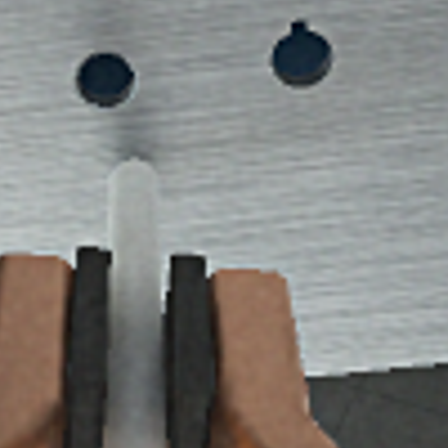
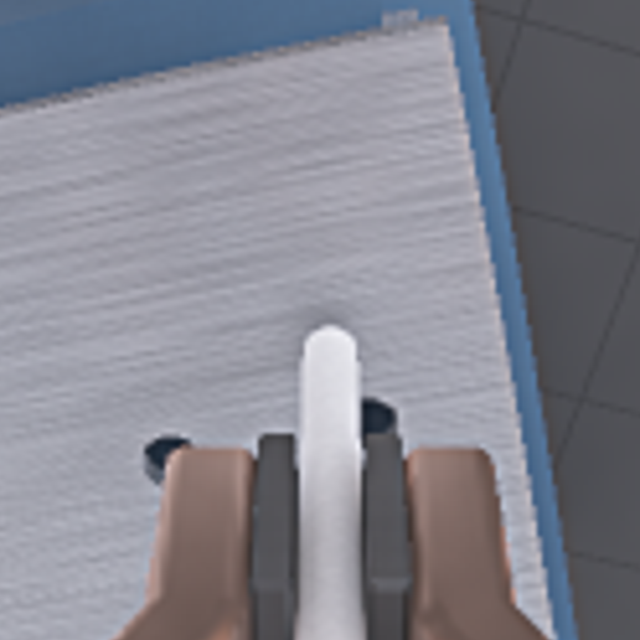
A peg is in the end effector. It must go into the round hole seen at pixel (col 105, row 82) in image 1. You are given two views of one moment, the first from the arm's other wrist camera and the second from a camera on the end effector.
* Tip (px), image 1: [134, 181]
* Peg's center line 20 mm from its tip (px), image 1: [134, 305]
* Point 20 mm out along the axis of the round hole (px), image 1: [100, 191]
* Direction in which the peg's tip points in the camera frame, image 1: [0.00, -0.50, 0.87]
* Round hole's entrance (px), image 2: [367, 427]
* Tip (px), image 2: [330, 352]
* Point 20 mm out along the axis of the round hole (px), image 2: [373, 567]
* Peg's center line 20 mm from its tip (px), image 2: [330, 488]
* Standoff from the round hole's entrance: 2.2 mm
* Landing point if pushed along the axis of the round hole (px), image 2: [330, 339]
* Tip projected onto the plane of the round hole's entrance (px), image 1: [134, 170]
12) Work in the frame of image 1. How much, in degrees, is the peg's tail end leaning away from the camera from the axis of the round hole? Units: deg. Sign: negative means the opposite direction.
0
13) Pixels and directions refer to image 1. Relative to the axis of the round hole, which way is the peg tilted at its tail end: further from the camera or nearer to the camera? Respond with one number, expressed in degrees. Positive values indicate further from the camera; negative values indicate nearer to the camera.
0
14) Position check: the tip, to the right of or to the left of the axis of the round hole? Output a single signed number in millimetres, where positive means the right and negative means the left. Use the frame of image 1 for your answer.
2.6
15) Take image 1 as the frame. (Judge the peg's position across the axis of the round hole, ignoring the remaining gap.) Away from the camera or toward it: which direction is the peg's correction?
Toward the camera.
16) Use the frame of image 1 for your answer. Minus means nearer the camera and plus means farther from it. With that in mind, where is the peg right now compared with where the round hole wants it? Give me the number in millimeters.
+8.1 mm
